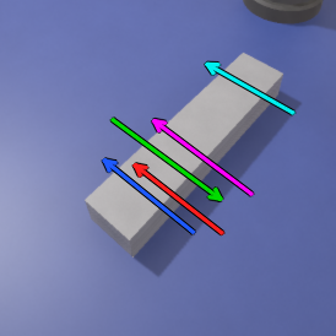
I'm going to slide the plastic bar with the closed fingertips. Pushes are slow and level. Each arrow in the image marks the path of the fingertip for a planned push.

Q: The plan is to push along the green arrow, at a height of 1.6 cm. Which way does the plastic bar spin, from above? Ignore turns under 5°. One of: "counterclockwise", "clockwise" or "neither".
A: counterclockwise
